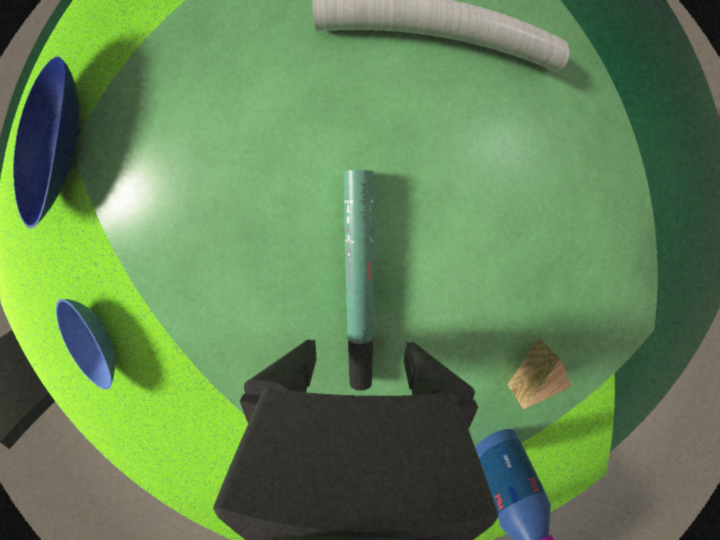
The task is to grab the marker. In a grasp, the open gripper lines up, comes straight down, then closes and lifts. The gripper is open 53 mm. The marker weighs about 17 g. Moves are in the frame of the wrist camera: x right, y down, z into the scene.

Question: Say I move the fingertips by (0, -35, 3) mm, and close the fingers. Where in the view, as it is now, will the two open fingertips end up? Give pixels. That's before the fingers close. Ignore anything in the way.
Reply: (315, 290) and (404, 292)

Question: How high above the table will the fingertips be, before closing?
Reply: 8 mm

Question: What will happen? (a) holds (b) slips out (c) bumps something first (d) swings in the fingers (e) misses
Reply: a

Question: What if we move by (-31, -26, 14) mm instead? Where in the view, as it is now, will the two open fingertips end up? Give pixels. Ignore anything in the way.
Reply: (272, 302) and (352, 305)

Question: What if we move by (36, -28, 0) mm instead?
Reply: (376, 303) and (462, 304)

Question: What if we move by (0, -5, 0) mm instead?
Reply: (315, 341) and (404, 343)

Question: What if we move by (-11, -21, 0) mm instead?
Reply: (297, 314) and (387, 317)
